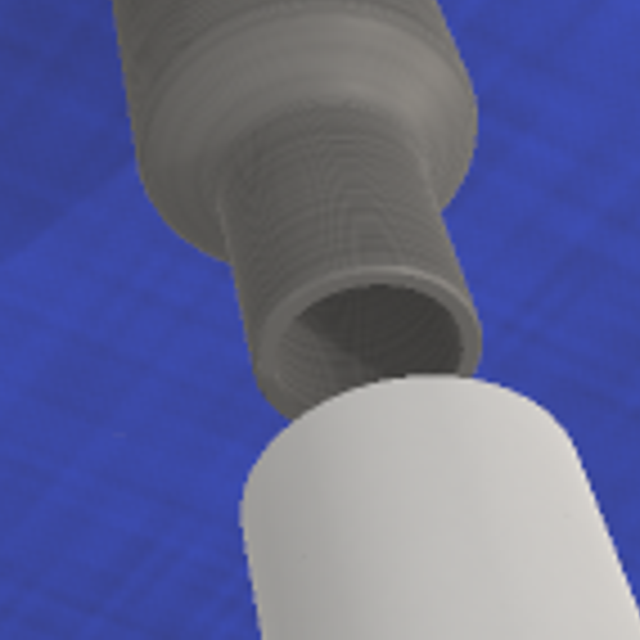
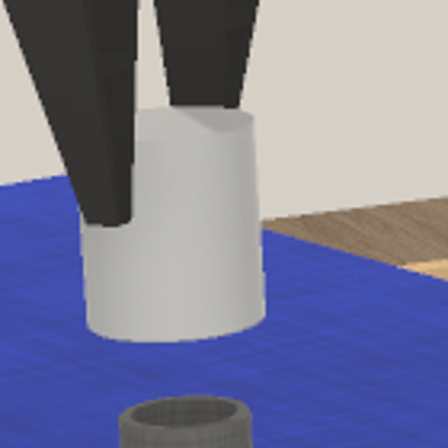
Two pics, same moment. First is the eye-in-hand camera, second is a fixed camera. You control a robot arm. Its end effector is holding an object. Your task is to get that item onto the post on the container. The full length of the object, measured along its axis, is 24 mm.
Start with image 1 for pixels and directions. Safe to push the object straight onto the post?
Yes. It's lined up and straight, so guide it straight on.
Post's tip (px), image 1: (368, 356)
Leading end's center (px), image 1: (409, 497)
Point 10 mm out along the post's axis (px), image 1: (403, 480)
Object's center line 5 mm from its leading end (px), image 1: (429, 568)
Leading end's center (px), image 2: (176, 321)
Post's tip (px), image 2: (184, 412)
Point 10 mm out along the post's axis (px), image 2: (179, 332)
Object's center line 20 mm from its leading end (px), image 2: (166, 159)
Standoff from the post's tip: 11.5 mm
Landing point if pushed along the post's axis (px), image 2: (182, 411)
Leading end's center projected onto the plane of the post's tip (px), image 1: (368, 354)
